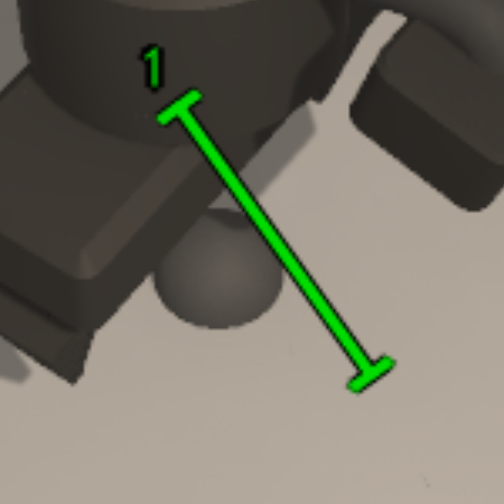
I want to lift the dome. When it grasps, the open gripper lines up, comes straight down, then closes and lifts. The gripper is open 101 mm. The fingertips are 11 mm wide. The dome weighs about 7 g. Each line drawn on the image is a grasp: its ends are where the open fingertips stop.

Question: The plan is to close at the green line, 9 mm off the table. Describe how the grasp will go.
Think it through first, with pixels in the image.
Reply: Open fingertips: (178, 107) and (371, 374)
Way in: clear.
The fingers overlap it by 6 mm from their tips.
They meet a corner or a slope.
That's too steep for friction to hold.
Answer: It slips out as the fingers close.
